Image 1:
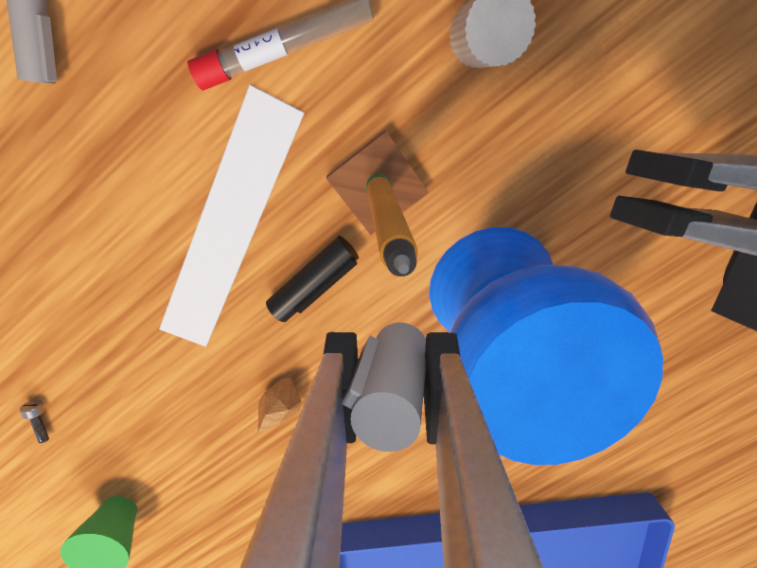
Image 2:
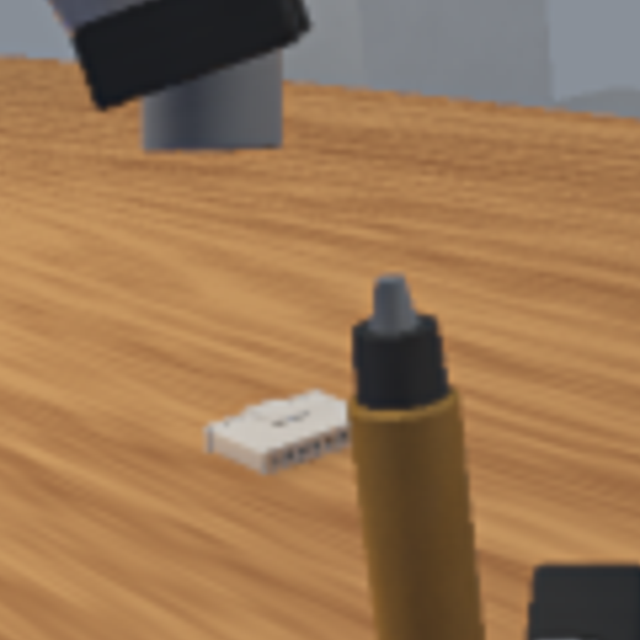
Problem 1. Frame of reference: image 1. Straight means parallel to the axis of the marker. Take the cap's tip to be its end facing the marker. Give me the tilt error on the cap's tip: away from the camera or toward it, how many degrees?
Away from the camera, 7°

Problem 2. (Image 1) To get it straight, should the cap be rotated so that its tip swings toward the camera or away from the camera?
Toward the camera

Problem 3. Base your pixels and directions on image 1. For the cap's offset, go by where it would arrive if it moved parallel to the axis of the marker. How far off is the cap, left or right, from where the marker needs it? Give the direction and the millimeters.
6 mm left

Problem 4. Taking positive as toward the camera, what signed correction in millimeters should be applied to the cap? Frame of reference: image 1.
+15 mm

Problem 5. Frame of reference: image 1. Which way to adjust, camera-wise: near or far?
Near.

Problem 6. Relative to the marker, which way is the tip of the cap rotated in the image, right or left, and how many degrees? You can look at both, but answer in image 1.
Right, 10 degrees
